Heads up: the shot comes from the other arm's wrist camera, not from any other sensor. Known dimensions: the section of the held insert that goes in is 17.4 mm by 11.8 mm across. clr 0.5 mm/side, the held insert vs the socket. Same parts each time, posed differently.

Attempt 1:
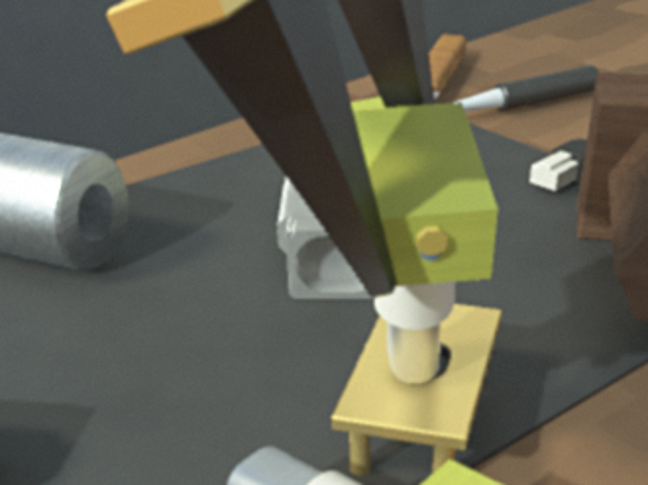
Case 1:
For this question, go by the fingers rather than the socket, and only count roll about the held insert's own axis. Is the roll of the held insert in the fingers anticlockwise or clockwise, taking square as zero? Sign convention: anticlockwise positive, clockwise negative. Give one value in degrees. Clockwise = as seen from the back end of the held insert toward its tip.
+22
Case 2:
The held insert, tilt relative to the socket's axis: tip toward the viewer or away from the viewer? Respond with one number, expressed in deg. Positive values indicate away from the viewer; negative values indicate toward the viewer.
+11
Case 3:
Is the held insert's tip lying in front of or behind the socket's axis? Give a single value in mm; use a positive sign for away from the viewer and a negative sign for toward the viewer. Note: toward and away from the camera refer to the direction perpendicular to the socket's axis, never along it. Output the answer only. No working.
-4.2
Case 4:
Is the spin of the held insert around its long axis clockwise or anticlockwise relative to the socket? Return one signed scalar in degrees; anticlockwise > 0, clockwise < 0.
+21
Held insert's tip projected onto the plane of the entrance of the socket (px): x=412, y=368

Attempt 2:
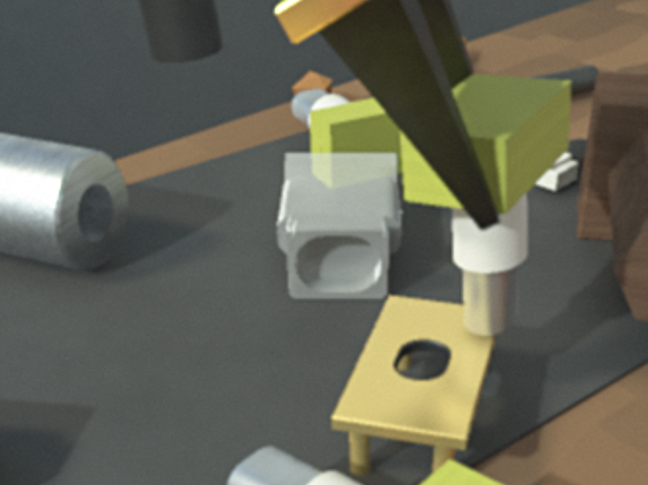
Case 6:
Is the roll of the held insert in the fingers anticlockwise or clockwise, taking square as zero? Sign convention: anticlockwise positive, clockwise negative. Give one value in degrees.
-25
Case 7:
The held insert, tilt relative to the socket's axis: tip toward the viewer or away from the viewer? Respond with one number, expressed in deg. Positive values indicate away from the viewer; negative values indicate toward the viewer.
0
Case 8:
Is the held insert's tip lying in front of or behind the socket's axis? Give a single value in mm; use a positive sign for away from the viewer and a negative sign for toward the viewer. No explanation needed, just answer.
+19.2
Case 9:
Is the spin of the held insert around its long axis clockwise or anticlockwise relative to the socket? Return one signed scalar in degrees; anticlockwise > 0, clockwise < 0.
-15
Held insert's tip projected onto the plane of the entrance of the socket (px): x=490, y=324
